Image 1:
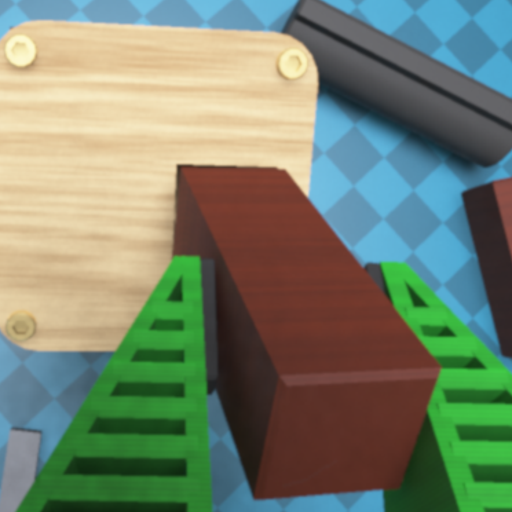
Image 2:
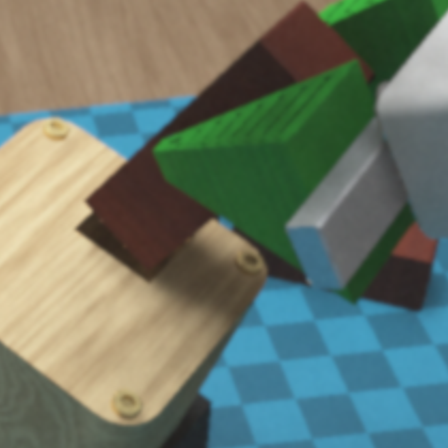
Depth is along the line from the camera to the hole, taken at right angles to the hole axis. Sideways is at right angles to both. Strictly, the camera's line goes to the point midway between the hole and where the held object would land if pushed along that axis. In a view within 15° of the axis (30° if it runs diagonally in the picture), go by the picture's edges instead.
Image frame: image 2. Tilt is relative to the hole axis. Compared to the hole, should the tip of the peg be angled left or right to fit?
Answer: Right.
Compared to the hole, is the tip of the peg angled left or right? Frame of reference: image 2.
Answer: Left.
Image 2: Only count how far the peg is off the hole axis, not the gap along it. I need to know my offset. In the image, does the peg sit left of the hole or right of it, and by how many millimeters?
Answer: Left of it, 1.3 mm
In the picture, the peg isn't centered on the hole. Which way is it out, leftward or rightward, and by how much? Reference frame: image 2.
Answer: Leftward, 1.3 mm
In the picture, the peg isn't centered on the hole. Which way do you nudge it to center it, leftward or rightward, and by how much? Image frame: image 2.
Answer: Rightward, 1.3 mm
